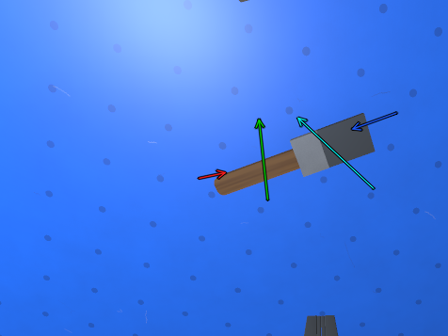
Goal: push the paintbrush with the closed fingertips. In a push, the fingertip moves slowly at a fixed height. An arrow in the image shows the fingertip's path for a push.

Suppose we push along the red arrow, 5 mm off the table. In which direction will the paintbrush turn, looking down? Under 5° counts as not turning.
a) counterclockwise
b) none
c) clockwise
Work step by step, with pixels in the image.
The push goes from [198, 178] to [225, 172].
In the image, it goes mostly right.
The center of mass is at [300, 156].
The push's line passes through the center of mass.
Pushing right, through the center of mass, slides it with almost no turn.
Answer: b
